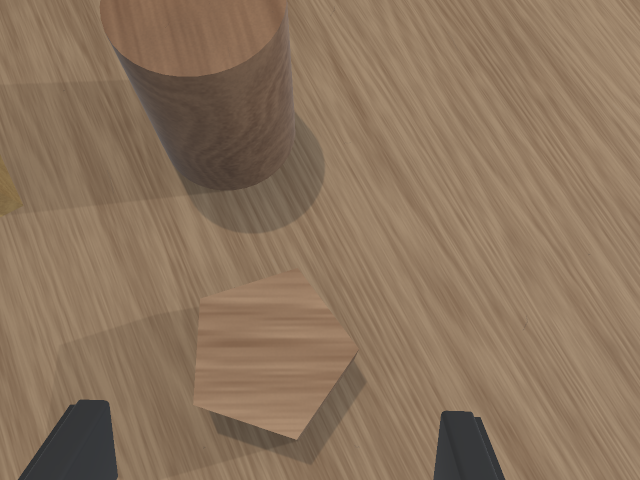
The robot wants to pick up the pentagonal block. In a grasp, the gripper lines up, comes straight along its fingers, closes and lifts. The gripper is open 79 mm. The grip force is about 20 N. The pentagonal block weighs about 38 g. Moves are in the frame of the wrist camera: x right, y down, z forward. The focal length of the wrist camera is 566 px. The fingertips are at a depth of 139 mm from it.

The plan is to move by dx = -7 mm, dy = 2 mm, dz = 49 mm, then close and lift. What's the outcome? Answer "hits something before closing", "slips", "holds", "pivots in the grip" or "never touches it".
slips

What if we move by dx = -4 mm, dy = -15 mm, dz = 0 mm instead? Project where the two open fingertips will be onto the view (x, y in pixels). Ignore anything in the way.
(97, 377) and (419, 387)

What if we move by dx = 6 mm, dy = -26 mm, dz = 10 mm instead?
(150, 329) and (450, 338)

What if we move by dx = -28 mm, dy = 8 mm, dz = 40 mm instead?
(72, 422) and (322, 430)
